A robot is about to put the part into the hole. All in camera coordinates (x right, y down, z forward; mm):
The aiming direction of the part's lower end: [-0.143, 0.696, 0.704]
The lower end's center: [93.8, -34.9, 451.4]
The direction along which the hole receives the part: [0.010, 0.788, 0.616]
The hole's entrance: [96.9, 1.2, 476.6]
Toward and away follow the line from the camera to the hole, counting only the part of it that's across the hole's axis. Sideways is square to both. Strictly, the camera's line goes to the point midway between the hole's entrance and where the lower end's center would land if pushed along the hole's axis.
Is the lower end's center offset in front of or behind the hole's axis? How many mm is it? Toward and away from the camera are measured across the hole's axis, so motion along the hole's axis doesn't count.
Behind, 1.6 mm
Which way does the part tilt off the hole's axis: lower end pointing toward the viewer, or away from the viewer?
Away
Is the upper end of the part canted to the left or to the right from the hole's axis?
Right
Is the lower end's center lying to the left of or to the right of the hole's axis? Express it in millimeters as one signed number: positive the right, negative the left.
-3.1
